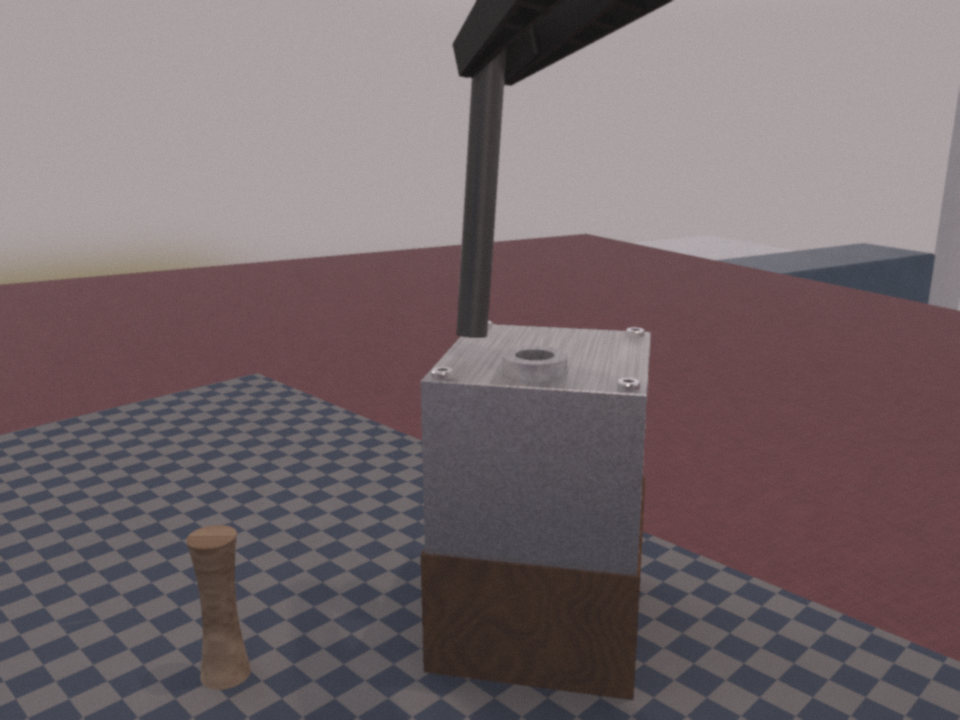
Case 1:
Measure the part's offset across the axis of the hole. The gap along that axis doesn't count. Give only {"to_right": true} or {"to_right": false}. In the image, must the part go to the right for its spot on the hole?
{"to_right": true}
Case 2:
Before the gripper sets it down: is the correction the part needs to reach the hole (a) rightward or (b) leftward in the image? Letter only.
a
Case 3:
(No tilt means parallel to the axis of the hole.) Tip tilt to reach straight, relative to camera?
6.1° away from the camera.
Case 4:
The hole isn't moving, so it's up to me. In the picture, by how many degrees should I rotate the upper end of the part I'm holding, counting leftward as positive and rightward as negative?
3.7°
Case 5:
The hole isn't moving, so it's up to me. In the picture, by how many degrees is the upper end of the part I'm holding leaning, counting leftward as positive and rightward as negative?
-3.7°
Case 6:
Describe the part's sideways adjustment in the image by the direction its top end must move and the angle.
Left, 3.7°
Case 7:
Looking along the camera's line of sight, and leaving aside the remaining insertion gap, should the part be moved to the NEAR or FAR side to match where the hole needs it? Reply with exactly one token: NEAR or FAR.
NEAR
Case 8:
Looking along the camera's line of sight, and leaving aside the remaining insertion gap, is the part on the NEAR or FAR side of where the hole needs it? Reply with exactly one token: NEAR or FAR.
FAR
